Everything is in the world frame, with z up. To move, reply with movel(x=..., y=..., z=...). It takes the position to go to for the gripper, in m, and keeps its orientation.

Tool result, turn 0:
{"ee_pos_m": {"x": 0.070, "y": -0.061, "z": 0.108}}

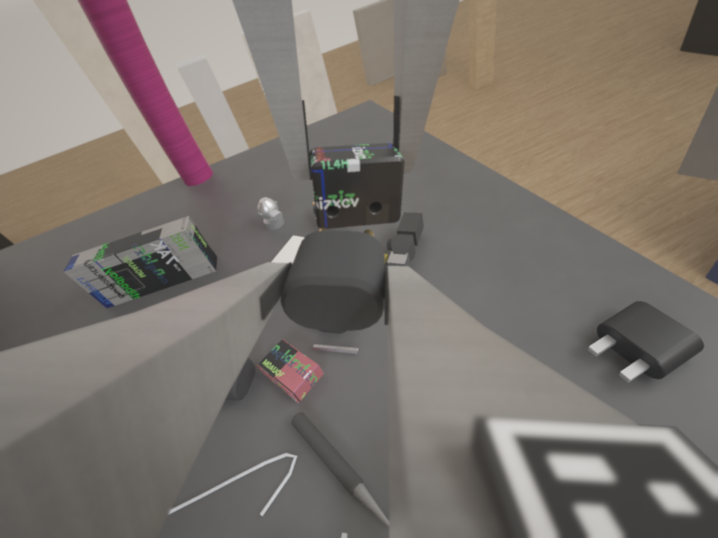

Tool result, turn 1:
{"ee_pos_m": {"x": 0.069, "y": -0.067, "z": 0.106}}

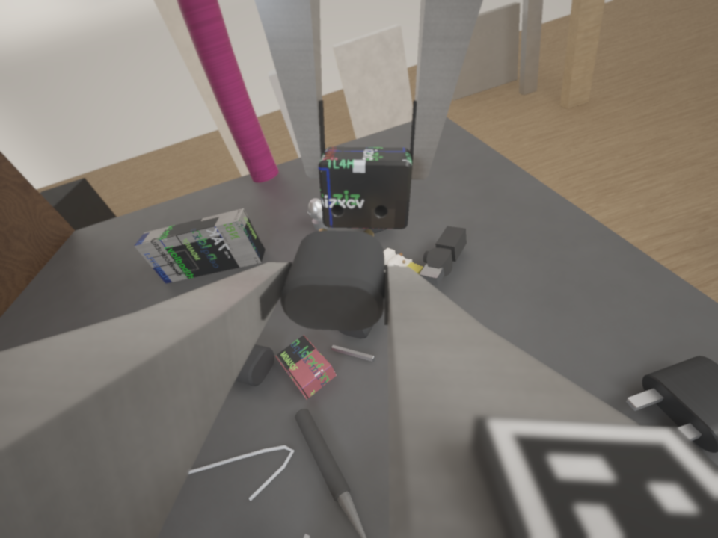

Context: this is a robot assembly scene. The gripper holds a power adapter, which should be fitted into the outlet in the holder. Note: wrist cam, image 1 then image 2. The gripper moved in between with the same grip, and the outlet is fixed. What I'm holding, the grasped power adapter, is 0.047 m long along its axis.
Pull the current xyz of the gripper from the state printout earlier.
{"x": 0.069, "y": -0.067, "z": 0.106}
